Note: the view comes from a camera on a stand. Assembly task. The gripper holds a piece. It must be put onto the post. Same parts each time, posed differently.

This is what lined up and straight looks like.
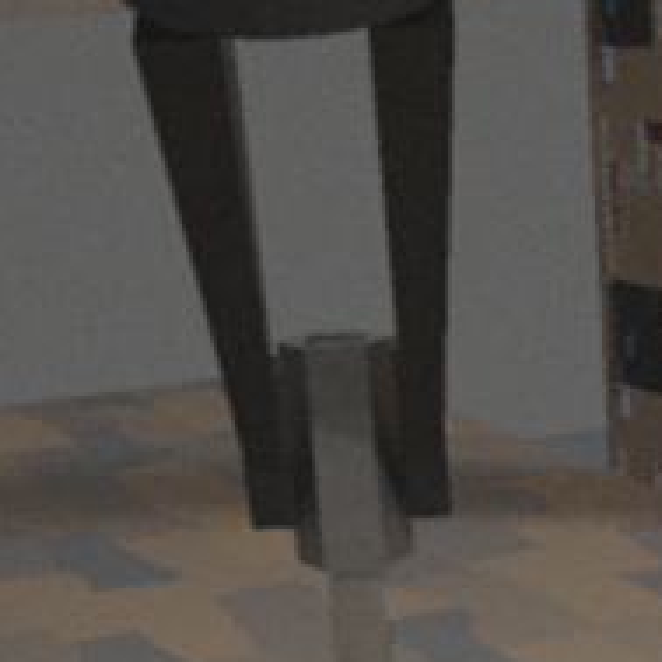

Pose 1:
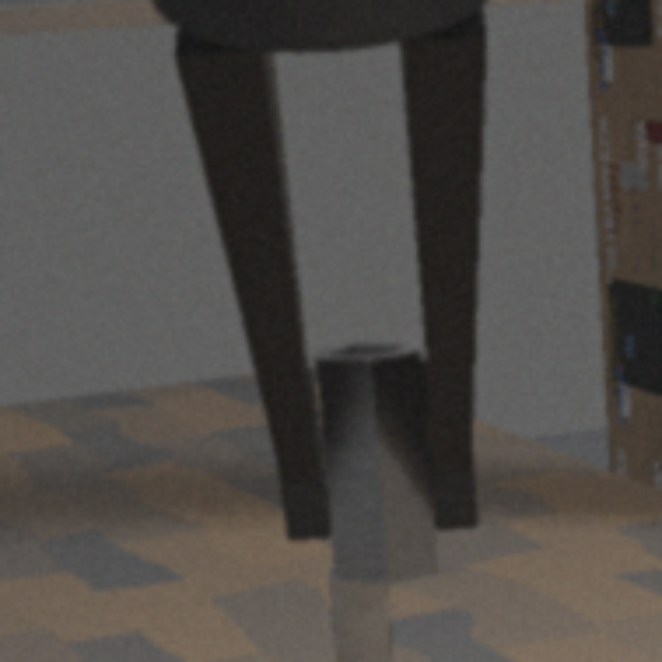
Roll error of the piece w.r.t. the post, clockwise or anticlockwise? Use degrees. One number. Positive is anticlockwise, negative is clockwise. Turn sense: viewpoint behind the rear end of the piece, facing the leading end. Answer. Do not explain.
-25.4

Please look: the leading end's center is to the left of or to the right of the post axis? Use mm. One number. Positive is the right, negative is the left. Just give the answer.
6

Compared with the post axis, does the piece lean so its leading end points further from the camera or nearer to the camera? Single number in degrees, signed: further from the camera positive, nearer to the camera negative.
0.0
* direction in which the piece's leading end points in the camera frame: [0.05, 0.94, 0.34]
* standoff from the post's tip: 0 mm

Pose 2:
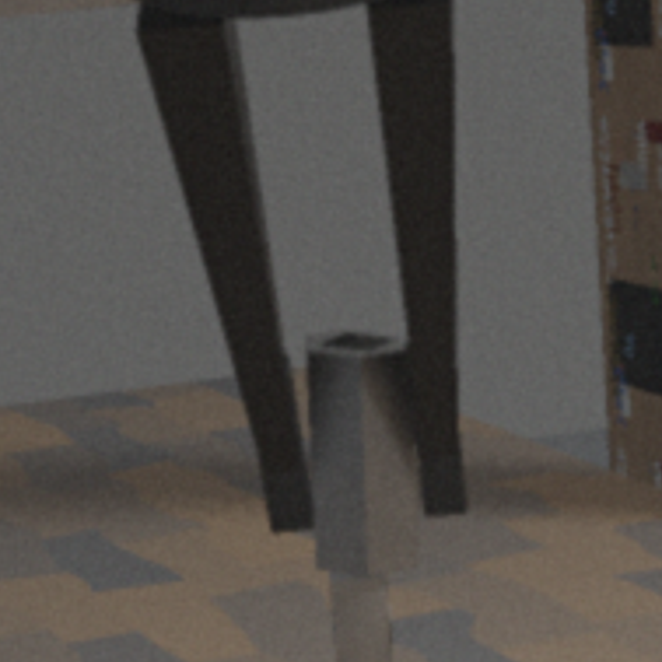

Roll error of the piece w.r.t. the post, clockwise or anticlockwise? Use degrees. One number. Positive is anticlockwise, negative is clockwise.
-27.5

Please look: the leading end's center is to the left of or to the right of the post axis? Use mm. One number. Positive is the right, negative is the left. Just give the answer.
2

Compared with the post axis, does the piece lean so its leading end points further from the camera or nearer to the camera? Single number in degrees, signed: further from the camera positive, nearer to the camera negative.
5.0
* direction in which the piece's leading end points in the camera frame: [-0.01, 0.91, 0.42]
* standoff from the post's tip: 3 mm

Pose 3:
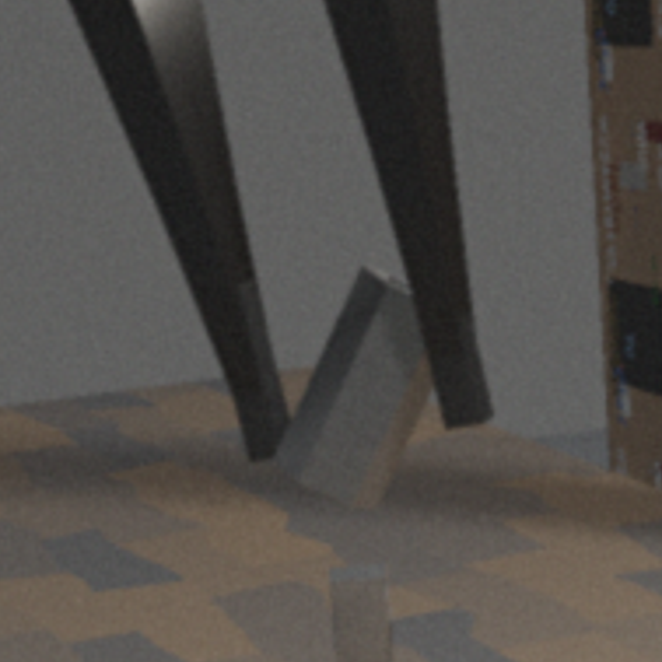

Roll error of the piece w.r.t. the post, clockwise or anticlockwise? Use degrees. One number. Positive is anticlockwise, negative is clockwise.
1.5

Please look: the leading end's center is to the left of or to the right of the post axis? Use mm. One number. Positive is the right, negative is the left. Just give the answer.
-6

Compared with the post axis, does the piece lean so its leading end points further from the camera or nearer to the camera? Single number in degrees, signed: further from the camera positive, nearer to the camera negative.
-0.4
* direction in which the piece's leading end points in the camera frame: [-0.45, 0.86, 0.24]
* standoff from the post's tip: 16 mm

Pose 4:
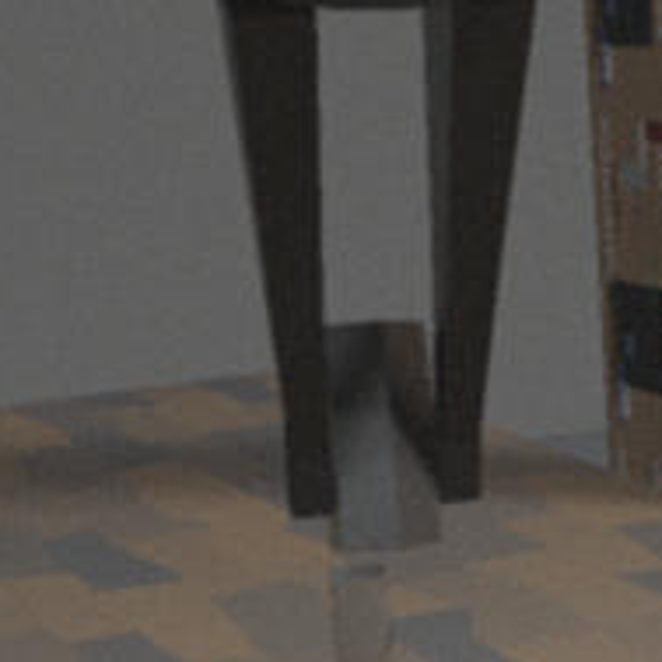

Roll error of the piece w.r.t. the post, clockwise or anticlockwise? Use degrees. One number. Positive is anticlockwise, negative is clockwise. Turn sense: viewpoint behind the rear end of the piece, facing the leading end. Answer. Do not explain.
-14.8

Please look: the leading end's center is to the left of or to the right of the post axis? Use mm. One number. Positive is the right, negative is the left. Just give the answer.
7

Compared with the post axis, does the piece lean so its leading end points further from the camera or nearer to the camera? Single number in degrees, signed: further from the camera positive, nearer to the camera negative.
-14.3
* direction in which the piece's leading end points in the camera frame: [0.07, 0.99, 0.10]
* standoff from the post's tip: 5 mm

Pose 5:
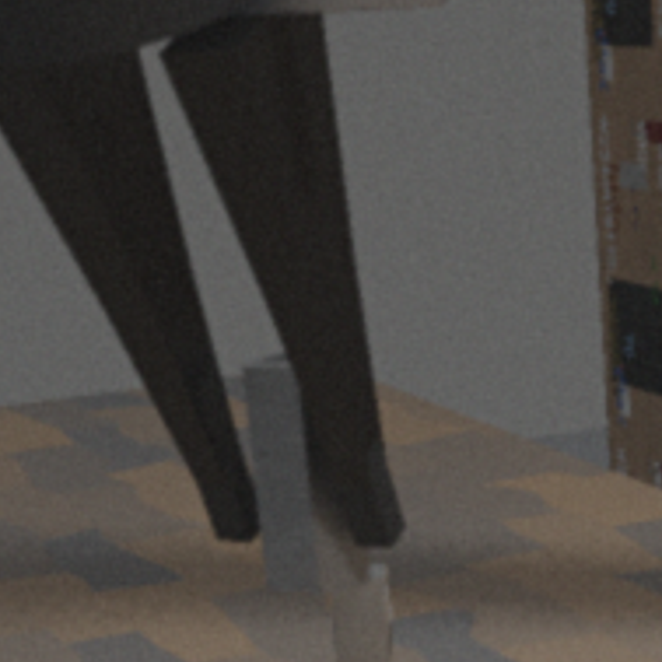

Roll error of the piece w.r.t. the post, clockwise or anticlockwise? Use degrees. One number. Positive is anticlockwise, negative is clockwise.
-26.2

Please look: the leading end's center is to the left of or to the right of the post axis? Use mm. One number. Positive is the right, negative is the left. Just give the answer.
-9

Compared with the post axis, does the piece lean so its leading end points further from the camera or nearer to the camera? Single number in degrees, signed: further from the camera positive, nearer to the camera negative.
0.1
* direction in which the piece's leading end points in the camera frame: [0.06, 0.94, 0.34]
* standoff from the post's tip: 1 mm
